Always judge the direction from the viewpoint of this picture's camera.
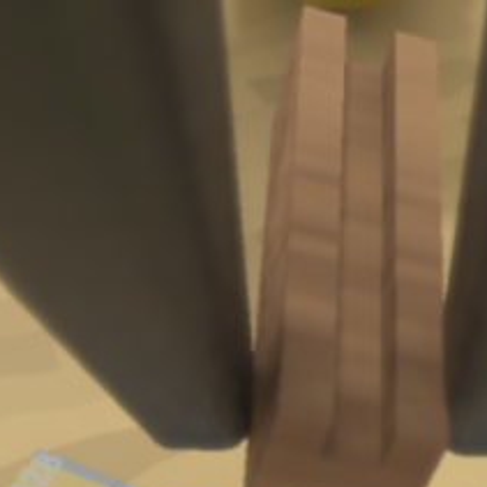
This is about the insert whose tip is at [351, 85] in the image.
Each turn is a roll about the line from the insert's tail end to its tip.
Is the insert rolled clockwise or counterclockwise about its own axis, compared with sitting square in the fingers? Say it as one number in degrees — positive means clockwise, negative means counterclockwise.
15
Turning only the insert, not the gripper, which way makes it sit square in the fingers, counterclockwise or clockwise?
Counterclockwise
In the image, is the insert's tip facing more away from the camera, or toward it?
Away
